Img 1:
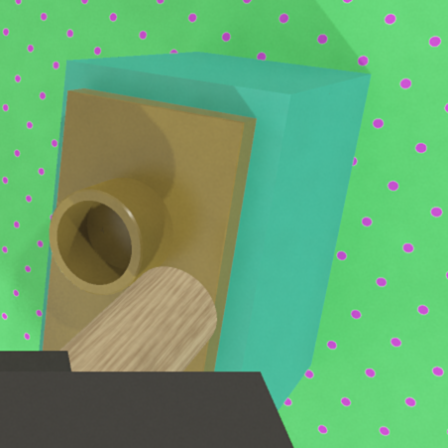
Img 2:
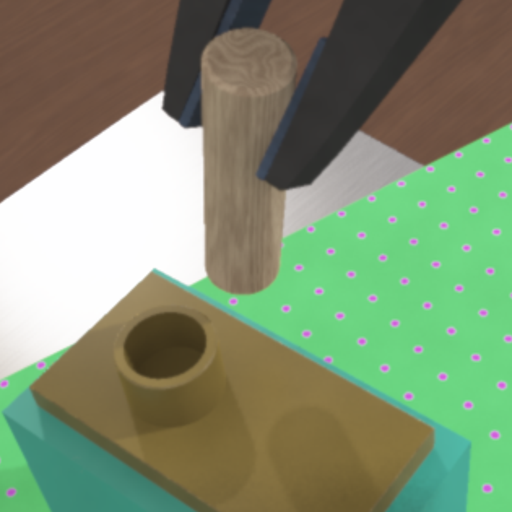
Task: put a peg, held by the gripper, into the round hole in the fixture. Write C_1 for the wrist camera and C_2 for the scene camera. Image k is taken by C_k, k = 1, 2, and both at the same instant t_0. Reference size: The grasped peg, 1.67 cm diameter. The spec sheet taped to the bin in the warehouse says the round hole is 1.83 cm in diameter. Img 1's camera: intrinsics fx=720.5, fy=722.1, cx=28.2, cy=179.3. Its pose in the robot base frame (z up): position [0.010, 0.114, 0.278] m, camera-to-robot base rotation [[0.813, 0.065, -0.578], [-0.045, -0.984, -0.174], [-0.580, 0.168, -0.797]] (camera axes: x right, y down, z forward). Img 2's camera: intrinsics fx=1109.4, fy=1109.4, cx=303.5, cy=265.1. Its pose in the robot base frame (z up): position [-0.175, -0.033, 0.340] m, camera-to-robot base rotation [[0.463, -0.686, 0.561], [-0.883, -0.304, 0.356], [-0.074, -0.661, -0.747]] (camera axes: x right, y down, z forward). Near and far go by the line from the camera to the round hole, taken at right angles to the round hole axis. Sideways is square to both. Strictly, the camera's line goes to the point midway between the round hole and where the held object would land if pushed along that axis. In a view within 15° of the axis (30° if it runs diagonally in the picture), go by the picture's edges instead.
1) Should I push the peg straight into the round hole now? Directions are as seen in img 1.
No. Tilt the peg's back end 7.2° up in the image and 7.5° toward the camera, pivoting on its tip. Move the peg 18.7 mm up in the image and 13.7 mm away from the camera. Then slide it straight in.

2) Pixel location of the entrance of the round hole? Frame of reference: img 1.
(93, 243)

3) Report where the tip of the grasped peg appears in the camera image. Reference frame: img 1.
(176, 304)

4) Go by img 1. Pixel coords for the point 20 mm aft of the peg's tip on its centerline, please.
(124, 360)

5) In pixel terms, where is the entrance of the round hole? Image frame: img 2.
(164, 344)

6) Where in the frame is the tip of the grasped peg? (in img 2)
(242, 266)

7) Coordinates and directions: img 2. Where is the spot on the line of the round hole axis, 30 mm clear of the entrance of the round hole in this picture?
(139, 252)

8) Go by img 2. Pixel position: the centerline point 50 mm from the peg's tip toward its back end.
(247, 111)

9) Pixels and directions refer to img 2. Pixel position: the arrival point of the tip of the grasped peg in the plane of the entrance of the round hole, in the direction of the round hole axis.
(245, 285)

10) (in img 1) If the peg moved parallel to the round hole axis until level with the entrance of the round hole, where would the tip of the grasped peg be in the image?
(190, 294)
